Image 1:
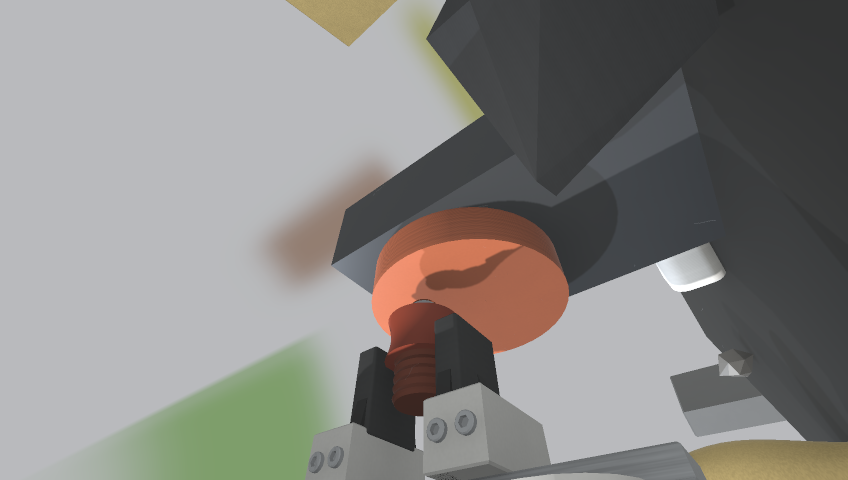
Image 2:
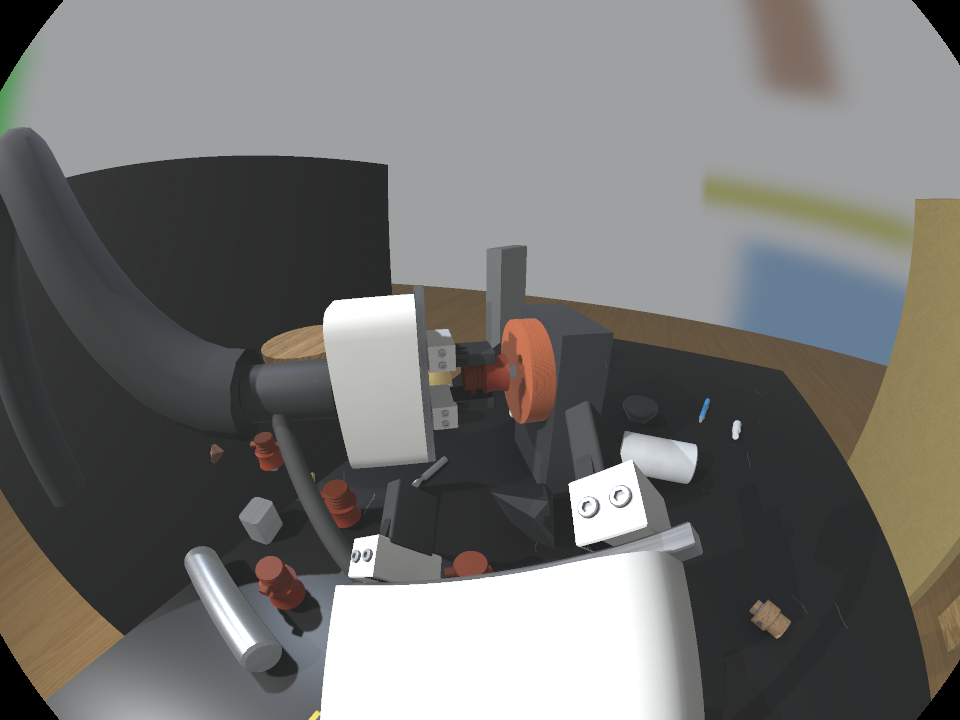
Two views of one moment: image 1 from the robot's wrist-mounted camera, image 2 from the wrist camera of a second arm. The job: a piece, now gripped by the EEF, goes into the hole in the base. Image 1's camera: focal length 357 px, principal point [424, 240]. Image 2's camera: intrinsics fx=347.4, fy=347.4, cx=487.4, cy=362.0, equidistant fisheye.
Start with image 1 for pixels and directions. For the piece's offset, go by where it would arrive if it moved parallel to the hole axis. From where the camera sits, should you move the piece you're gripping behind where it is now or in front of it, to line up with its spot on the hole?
Behind
